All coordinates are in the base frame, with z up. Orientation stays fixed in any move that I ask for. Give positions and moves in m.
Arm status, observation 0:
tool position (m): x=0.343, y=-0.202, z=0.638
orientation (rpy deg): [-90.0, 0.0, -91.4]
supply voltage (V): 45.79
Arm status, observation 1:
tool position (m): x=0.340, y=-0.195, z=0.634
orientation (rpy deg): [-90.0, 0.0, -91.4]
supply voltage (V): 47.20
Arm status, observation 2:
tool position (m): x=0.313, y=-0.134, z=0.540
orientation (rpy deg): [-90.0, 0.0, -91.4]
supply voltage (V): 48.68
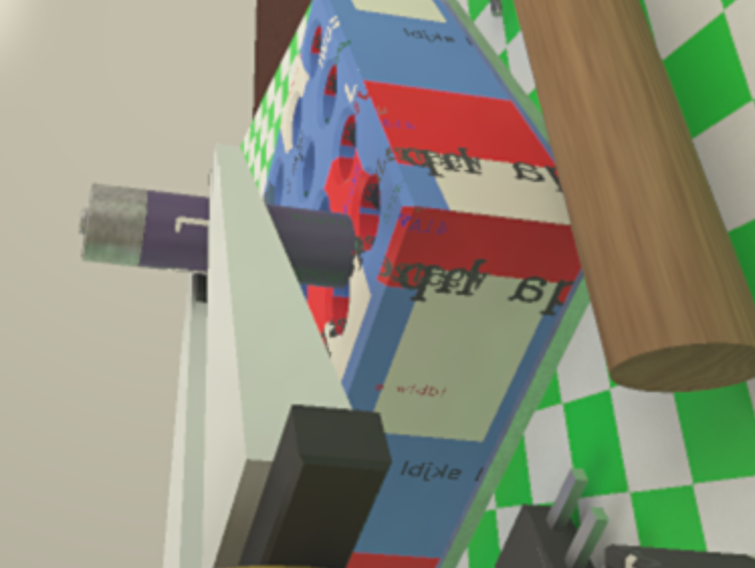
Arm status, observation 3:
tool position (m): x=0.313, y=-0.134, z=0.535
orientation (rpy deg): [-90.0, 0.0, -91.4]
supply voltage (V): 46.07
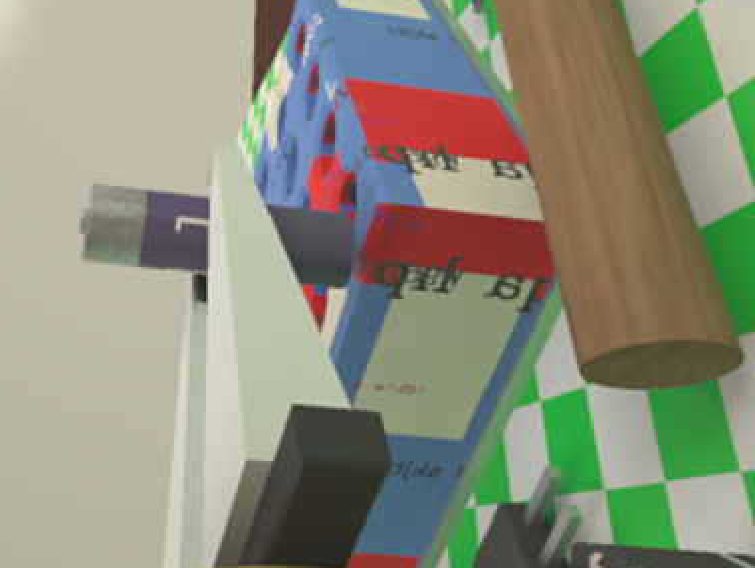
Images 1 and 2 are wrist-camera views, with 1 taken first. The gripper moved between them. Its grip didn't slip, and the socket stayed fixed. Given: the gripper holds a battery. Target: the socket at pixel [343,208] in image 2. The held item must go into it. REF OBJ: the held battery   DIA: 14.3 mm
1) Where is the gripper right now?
x=0.313, y=-0.134, z=0.535

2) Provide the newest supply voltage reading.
46.07 V
